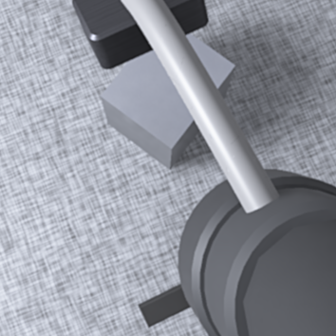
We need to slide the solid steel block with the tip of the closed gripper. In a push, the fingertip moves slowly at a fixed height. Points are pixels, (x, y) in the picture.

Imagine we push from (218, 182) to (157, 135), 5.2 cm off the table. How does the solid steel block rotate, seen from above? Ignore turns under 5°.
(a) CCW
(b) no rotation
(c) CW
c
